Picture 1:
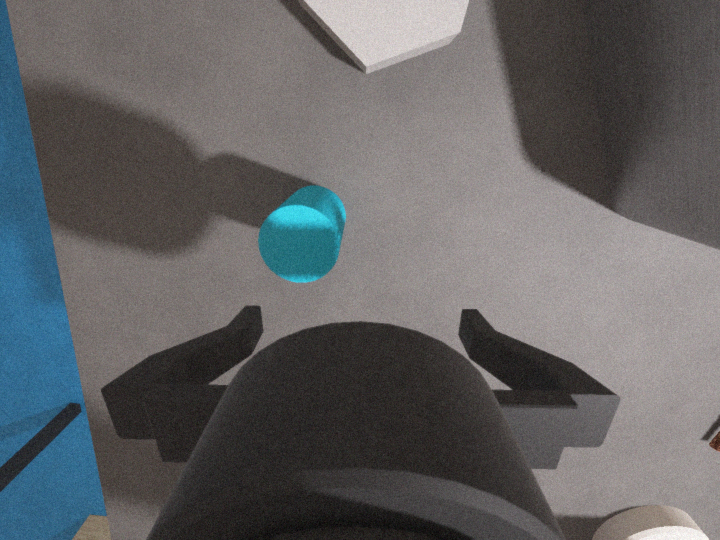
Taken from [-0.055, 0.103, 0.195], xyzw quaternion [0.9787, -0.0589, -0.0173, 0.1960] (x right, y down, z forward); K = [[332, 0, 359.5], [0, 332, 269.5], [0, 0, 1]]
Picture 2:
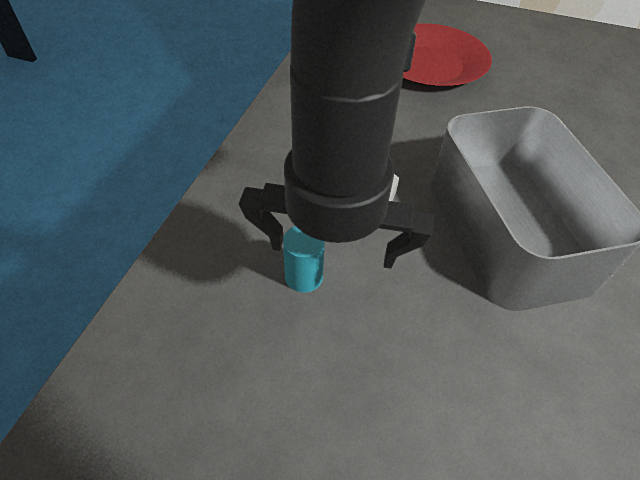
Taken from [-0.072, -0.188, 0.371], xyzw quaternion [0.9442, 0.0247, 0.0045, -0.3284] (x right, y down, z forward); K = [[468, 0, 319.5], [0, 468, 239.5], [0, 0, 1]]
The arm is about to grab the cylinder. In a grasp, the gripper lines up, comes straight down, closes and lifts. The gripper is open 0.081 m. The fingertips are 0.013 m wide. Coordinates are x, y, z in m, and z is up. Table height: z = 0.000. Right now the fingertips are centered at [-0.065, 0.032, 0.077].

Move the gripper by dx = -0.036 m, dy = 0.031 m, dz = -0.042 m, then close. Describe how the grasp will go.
It's held firmly, and lifts cleanly.

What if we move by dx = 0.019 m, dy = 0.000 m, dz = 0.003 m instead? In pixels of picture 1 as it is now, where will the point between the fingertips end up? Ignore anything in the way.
[408, 320]

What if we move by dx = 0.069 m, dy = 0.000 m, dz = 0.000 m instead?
[533, 303]

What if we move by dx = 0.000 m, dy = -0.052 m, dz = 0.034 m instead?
[377, 489]

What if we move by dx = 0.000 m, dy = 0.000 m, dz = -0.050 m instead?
[361, 273]
